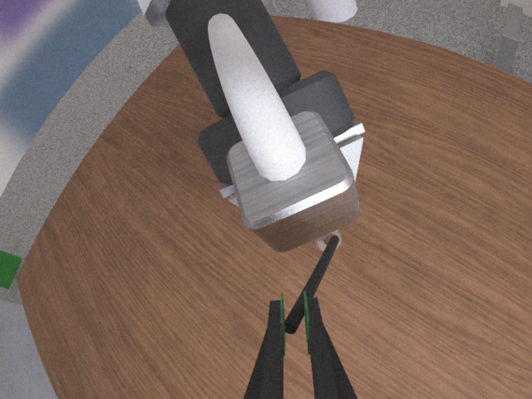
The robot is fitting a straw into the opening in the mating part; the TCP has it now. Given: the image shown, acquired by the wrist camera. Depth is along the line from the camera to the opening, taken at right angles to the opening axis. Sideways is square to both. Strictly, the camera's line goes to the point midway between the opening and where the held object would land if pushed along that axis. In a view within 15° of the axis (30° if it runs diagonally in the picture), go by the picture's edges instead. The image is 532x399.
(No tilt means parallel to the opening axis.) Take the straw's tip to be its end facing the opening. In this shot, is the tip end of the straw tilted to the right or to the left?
It's tilted to the right.
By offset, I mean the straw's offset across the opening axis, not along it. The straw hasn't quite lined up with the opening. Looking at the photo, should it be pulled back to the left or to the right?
It should be pulled back to the left.
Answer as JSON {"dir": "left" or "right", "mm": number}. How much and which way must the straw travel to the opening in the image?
{"dir": "left", "mm": 3.6}
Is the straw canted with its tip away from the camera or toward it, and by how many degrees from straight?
Tip away from the camera, 12°
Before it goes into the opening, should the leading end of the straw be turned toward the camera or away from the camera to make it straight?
toward
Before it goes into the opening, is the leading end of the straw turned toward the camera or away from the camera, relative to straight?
away
